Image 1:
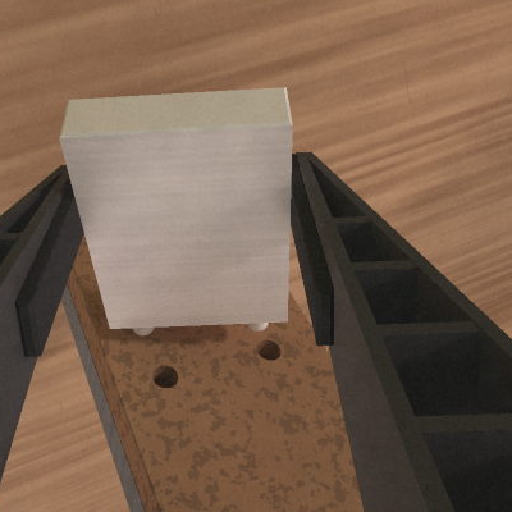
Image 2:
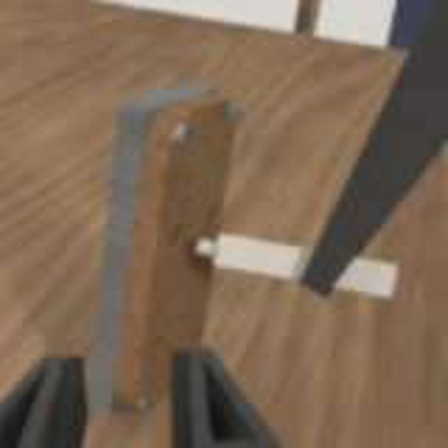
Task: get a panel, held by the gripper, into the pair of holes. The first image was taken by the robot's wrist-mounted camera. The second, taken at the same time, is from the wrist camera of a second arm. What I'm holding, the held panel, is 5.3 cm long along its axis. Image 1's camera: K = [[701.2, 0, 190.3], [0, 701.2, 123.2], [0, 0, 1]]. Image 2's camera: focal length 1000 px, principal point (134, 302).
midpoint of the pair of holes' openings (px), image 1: (218, 362)
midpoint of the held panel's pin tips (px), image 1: (200, 325)
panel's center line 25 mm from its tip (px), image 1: (190, 240)
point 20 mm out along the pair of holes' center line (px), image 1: (240, 288)
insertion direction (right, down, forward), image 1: [-0.16, 0.82, 0.55]
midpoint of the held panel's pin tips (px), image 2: (202, 248)
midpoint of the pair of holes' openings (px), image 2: (193, 224)
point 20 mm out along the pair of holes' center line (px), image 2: (258, 243)
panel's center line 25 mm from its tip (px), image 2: (289, 264)
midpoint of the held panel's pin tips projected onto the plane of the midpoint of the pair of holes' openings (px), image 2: (192, 245)
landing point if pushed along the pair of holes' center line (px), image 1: (197, 336)
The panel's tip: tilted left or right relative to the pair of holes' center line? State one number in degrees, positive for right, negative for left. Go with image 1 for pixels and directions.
11.4
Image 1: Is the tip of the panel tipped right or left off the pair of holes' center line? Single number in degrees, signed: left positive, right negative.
-11.4
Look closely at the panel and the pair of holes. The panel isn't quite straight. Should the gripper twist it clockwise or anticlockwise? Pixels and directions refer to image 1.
anticlockwise
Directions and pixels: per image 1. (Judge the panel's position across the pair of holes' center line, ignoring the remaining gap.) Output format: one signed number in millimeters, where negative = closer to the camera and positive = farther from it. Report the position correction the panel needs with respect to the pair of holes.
-5
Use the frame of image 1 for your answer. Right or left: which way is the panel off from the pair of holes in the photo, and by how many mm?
Left, 5 mm
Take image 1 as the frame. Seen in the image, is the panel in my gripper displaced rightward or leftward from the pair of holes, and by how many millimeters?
Leftward, 5 mm
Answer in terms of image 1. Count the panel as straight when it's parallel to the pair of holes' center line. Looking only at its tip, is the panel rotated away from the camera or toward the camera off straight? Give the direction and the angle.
Away from the camera, 9.9°
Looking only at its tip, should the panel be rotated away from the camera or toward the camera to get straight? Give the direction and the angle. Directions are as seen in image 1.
Toward the camera, 9.9°
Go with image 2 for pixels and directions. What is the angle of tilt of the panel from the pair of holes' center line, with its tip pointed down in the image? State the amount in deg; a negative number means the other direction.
6.6
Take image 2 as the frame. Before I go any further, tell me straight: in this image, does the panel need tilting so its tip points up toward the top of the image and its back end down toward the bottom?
Yes
